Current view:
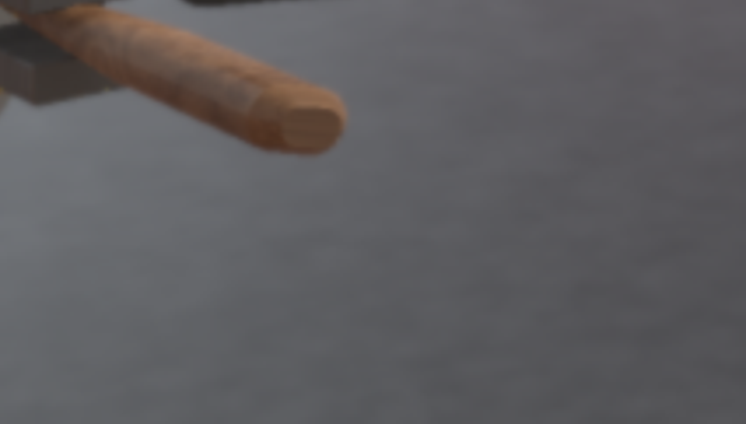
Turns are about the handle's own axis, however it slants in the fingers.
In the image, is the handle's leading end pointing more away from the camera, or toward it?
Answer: Toward
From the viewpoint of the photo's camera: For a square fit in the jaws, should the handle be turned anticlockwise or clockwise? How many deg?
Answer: Anticlockwise, 18°
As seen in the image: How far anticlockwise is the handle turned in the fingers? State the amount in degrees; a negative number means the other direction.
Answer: -18
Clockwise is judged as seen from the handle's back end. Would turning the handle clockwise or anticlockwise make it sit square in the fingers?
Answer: Clockwise
